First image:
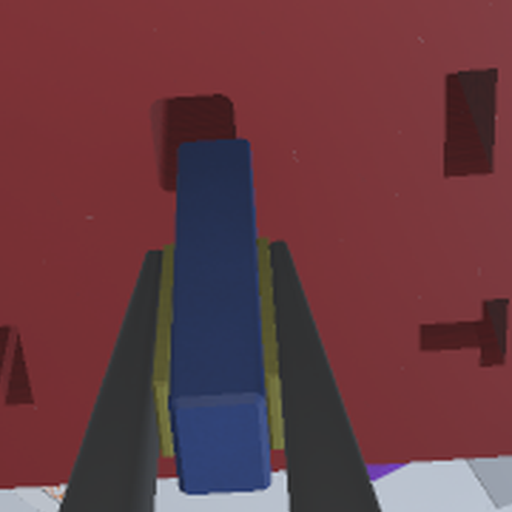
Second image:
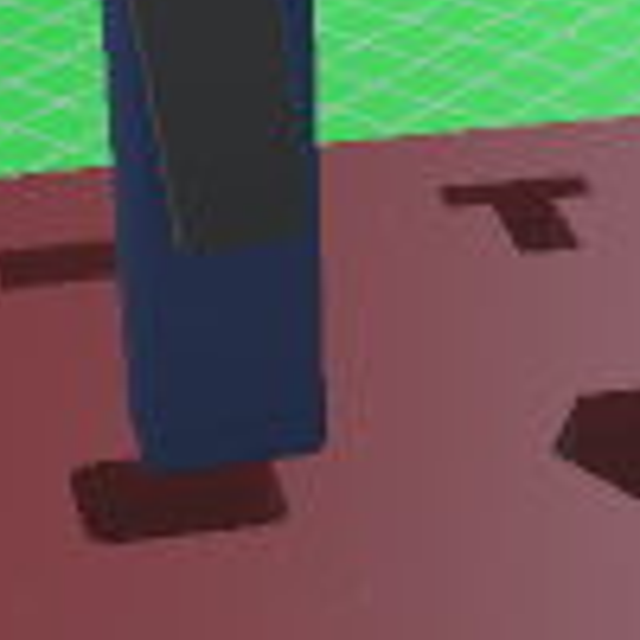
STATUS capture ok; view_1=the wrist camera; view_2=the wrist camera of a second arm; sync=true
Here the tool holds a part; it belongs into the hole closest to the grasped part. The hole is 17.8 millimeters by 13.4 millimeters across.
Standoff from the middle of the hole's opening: 3.3 mm
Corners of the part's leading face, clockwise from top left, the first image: (183, 144), (244, 140), (250, 214), (191, 218)
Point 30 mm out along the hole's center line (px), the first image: (194, 257)
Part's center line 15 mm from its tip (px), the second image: (219, 286)
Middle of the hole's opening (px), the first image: (195, 144)
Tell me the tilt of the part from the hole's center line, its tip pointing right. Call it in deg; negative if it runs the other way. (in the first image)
0
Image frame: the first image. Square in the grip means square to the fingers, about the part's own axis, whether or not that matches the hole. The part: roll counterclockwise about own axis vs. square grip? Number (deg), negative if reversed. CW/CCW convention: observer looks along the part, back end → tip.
0
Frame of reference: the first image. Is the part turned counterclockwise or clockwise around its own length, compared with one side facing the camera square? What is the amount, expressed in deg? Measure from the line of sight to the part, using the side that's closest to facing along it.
Counterclockwise, 4 degrees
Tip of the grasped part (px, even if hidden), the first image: (217, 180)
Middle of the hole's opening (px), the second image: (178, 493)
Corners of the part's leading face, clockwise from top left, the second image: (137, 418), (294, 397), (317, 453), (156, 475)
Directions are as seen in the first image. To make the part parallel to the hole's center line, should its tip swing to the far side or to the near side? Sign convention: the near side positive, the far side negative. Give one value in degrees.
+1
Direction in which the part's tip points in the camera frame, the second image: [0.06, 0.75, 0.66]
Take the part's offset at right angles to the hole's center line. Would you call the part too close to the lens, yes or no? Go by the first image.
No
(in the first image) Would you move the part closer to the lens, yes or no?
Yes
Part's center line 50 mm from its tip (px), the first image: (220, 390)
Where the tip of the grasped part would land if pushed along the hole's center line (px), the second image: (227, 468)
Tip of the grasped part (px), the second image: (226, 436)
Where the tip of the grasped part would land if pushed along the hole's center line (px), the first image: (217, 168)
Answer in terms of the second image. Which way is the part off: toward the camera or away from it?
Away from the camera, 4.0 mm.
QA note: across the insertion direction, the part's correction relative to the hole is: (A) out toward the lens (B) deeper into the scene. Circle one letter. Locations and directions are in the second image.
A
